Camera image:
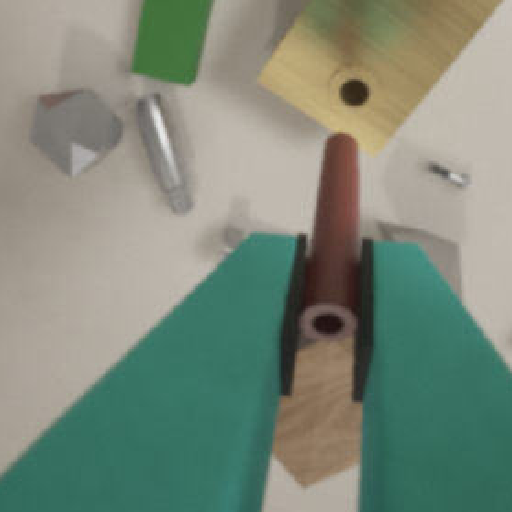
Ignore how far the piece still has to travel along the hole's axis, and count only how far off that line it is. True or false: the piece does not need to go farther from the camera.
True
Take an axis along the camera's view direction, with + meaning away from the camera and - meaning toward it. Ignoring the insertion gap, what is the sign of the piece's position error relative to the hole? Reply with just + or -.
+
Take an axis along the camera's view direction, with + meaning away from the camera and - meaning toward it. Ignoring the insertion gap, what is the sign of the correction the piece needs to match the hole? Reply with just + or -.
-
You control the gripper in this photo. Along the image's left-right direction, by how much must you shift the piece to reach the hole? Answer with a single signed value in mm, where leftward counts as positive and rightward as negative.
-3 mm
